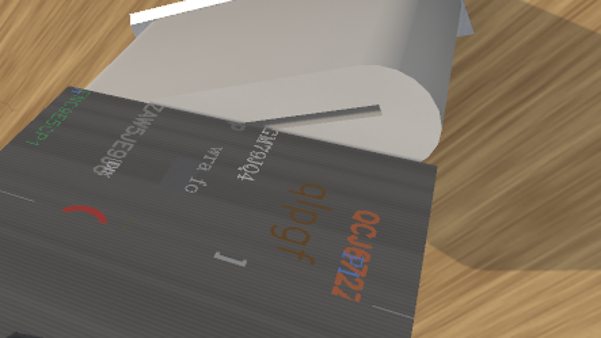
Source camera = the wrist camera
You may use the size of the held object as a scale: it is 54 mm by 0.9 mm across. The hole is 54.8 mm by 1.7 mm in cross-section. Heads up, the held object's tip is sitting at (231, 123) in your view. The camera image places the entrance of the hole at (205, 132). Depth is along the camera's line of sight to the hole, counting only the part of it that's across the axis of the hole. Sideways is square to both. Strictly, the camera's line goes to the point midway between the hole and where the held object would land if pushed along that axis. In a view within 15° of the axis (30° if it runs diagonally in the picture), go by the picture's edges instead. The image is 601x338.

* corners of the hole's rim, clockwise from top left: (72, 145), (374, 105), (378, 116), (76, 154)
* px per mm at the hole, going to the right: 6.5
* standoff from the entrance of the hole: 7 mm
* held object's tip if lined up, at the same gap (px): (190, 155)
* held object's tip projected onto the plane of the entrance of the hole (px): (245, 101)
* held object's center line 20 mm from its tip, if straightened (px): (180, 206)
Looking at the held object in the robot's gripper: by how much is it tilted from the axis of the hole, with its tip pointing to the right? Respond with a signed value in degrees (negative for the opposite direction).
0
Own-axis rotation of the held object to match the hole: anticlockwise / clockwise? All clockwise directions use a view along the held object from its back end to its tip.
anticlockwise
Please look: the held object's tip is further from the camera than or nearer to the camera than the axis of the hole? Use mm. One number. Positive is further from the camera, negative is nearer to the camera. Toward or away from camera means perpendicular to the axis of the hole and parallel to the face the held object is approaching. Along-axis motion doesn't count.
-9
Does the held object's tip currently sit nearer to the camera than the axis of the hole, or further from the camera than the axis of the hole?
nearer
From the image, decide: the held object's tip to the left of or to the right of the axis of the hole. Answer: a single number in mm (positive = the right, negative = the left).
2
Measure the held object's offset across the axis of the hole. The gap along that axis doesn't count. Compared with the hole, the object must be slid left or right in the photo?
Left
